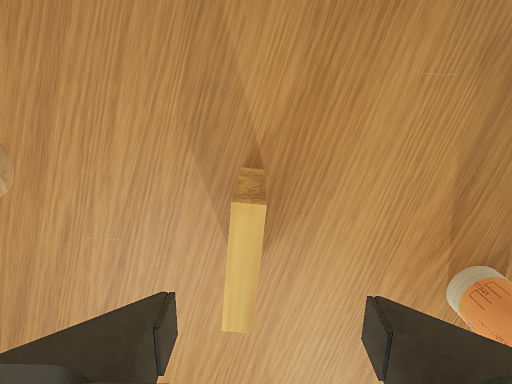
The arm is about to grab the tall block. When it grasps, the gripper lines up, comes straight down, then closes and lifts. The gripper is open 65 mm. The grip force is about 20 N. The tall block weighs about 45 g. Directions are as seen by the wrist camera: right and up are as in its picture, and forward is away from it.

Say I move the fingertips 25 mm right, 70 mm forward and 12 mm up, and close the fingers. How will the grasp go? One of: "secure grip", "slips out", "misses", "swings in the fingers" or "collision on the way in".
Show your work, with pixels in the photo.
Open fingertips: [250, 244] and [365, 247]
Their height above the table: 37 mm
Way in: a finger hits the tall block at [245, 292].
Answer: collision on the way in

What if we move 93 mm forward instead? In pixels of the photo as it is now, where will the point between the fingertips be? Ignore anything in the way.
[263, 258]

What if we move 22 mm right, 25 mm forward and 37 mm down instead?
[319, 377]
